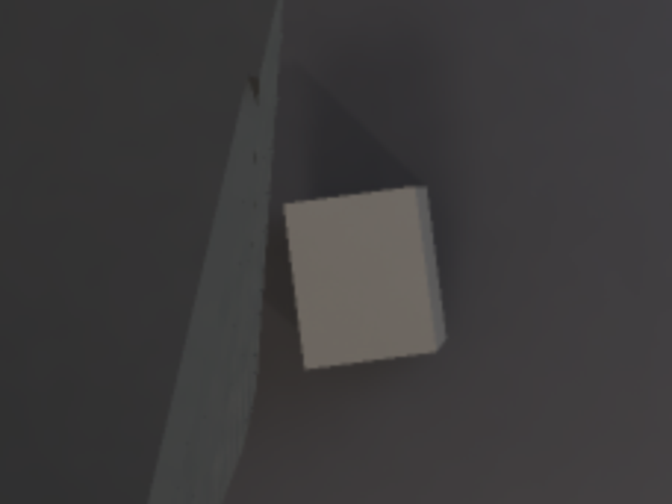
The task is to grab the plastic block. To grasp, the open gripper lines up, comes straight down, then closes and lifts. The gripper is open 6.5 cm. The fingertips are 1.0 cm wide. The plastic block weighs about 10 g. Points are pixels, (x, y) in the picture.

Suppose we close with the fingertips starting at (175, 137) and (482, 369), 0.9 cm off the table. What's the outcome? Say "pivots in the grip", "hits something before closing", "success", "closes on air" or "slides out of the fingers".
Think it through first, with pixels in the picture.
Way in: clear.
The fingers overlap it by 1.1 cm from their tips.
Width at the pads: 3.3 cm
Once gripped, the pads press on it head-on.
Weight: about 10 g
Center of mass: (368, 274), 0.2 cm horizontally from the middle of where it's gripped
The pads can hold that.
Answer: success
